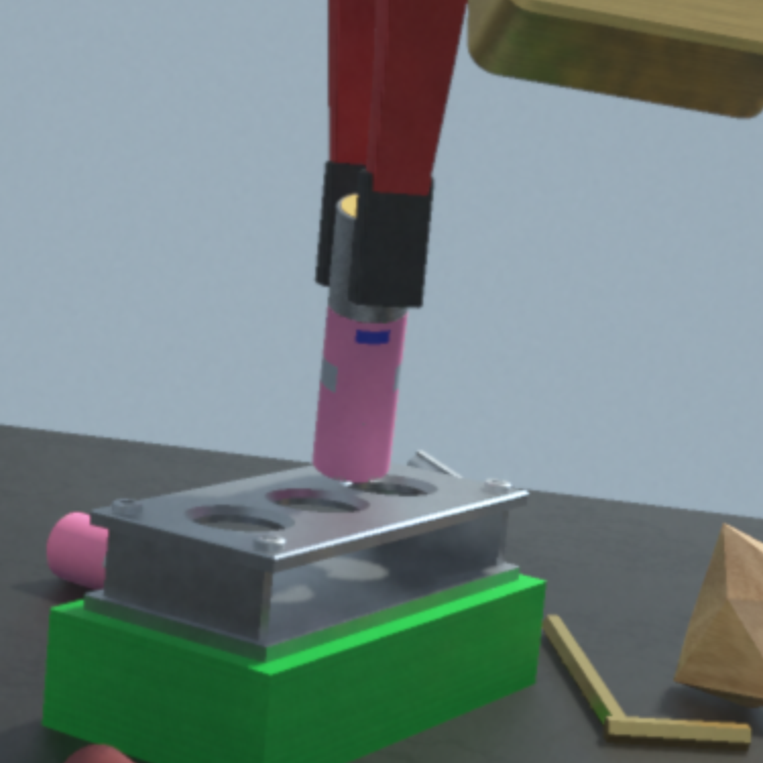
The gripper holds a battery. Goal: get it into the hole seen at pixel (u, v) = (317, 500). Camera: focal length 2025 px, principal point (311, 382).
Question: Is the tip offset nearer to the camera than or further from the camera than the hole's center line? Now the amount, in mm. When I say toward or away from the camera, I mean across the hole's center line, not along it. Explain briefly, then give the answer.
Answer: Tip at (350, 464), hole at (317, 500)
Gap along the axis ≈ 3.8 mm
Pushed straight in, it lands at (349, 480)
Its miss has a component of 22.5 px further from the camera
Scale that way ≈ 0.91 px/mm
Offset = 22.5 / 0.91 = 24.7 mm
Answer: Further, 24.7 mm

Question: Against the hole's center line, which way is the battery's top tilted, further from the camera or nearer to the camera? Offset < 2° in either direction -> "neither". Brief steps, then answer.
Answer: If it were straight, the battery would be seen about 79° from end-on
It's seen about 61° from end-on
Its top leans 79 - 61 = 18° nearer to the camera, so its tip points further from the camera
Answer: Nearer

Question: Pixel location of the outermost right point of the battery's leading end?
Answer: (389, 468)

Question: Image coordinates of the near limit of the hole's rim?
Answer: (316, 510)

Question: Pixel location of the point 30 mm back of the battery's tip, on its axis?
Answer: (363, 350)

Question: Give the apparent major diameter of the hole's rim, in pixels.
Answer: 88 px

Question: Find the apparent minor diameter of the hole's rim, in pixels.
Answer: 19 px

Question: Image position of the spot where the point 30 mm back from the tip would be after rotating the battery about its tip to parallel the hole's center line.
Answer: (362, 338)
